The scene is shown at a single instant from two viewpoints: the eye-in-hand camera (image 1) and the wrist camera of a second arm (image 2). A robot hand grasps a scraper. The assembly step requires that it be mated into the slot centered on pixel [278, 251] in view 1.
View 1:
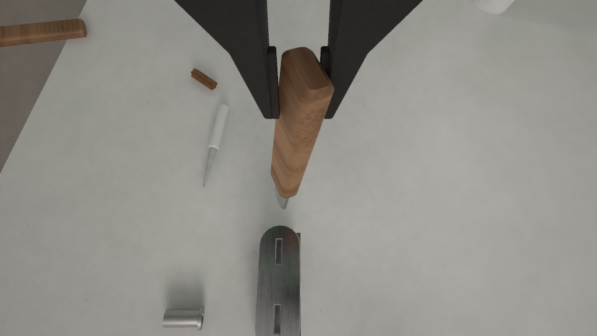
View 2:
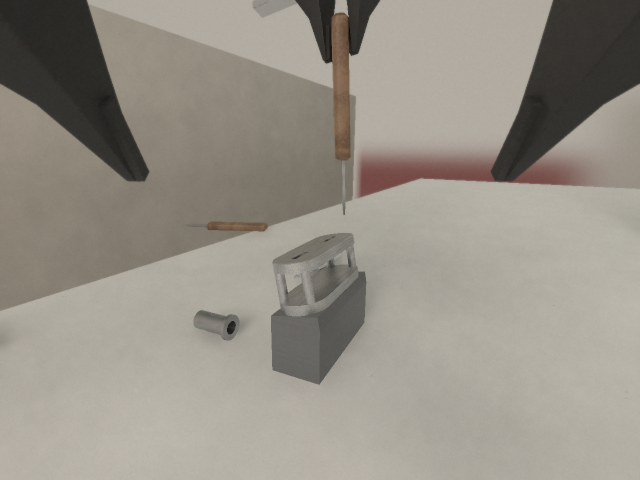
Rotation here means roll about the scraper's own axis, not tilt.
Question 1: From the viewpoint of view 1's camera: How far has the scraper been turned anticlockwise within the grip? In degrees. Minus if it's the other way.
+25
